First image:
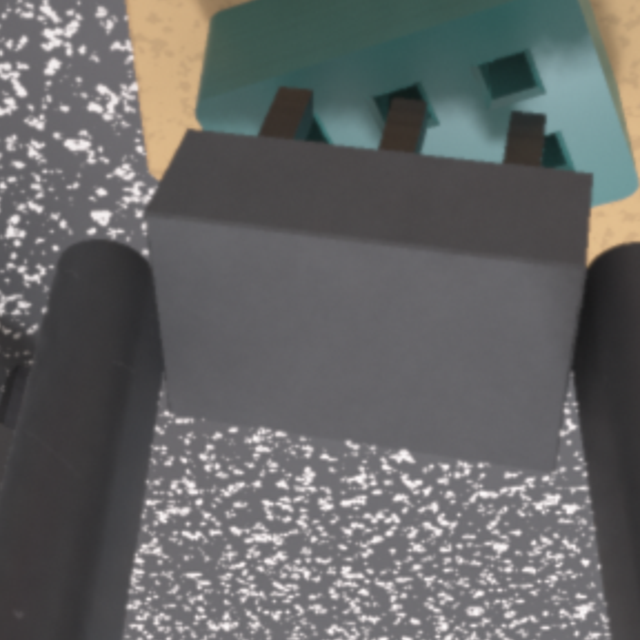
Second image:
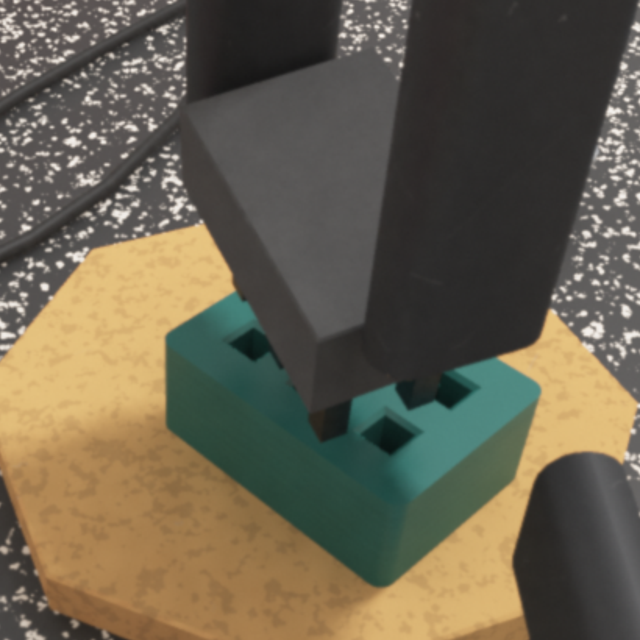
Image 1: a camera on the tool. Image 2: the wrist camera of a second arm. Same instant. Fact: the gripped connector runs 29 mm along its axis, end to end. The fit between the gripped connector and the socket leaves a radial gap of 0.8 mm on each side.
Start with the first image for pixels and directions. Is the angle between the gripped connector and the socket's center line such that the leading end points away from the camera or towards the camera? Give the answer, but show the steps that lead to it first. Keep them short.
Leading end at (408,161)
20 mm back along its center line: (375,283)
If it were straight, that would be at (412,301)
The difference has a component of 16.4 px towards the camera
At about 7.19 px/mm, that's 16.4 / 7.19 = 2.3 mm
Its rear end leans asin(2.3 / 20) = 7° that way, so its leading end points away from the camera
So: Away
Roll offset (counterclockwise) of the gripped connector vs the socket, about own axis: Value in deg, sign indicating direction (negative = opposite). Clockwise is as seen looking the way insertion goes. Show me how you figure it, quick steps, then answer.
Across its leading end, its midline runs from (281,147) to (540,176)
Matched to the socket, that would run from (291,186) to (535,135)
So it's rolled about 21° clockwise
So: -21
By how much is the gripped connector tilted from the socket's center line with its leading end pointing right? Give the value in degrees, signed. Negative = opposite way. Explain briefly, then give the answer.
Leading end at (408,161)
20 mm back along its center line: (375,283)
If it were straight, that would be at (412,301)
The difference has a component of 36.2 px left
At about 10.66 px/mm, that's 36.2 / 10.66 = 3.4 mm
Its rear end leans asin(3.4 / 20) = 10° that way, so its leading end points right
So: 10
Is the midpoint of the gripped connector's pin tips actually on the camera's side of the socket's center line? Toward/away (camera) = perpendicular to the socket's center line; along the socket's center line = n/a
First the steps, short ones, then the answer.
The first image: leading end at (408,161), socket at (421,150)
The second image: leading end at (328,340), socket at (348,363)
Let g be the gap along the axis, d the offset away from the first image's camera, and s the offset to the right in the first image
s ≈ -1.4 mm
In the first image it looks 1.1 mm out along the axis: 0.66 g + 0.75 d + 0.01 s = 1.1
In the second image it looks -2.9 mm across the axis (right is positive): 0.81 d - 0.58 s = -2.9
Solving: g = 6.9 mm, d = -4.6 mm
So: Yes
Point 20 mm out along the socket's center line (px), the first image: (426,280)
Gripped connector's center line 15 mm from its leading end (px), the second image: (338,264)
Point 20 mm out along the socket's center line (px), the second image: (364,243)
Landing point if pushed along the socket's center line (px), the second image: (324,379)
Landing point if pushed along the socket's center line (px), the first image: (407,120)
